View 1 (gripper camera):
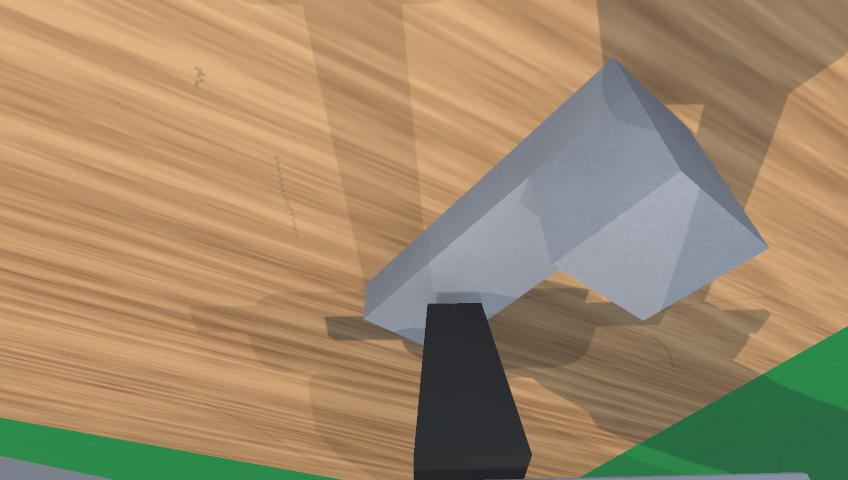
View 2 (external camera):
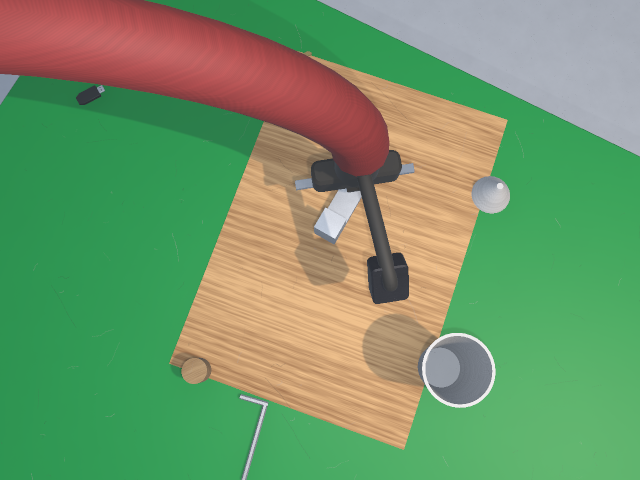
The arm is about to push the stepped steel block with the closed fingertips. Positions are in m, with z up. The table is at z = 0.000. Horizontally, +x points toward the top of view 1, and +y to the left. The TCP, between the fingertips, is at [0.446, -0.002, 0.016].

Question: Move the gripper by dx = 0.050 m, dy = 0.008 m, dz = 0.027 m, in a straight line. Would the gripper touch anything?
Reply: No.
